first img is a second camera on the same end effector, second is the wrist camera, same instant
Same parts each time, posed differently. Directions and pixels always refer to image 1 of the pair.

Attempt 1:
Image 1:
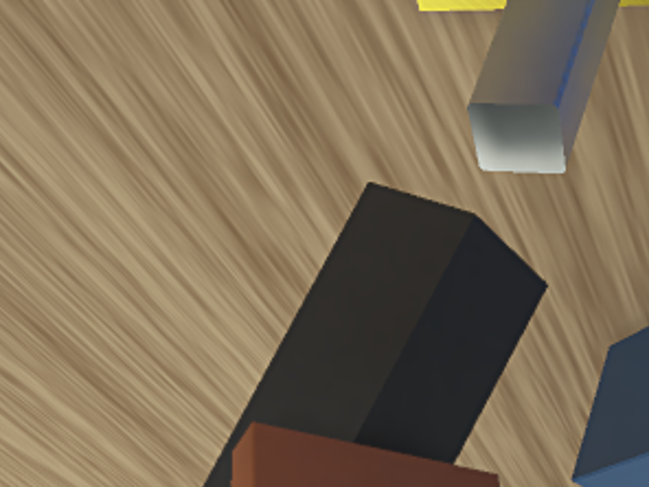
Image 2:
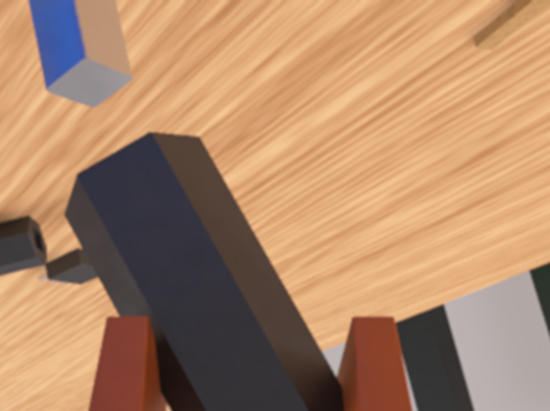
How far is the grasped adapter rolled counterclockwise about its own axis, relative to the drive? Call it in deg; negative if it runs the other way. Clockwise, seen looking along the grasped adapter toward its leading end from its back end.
-31
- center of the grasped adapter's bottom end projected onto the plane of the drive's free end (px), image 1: [484, 144]

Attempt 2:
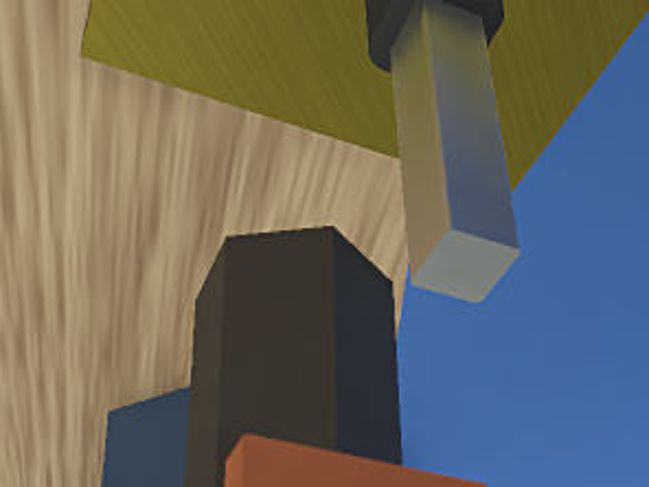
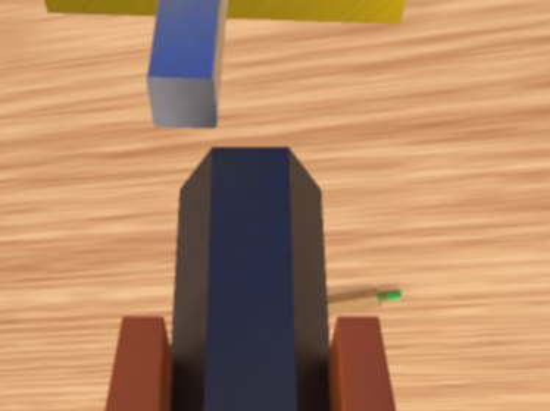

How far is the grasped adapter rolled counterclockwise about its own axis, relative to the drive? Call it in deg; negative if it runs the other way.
0
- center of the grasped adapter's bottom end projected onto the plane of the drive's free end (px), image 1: [292, 285]

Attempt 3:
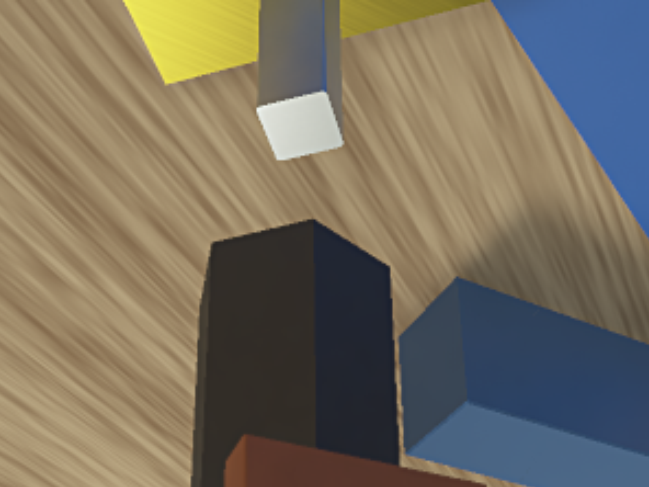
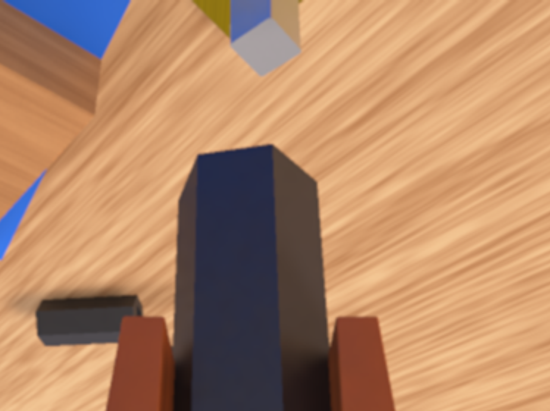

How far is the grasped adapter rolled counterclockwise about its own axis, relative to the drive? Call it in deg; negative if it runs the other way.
-28
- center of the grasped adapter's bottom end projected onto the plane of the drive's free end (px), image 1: [292, 101]
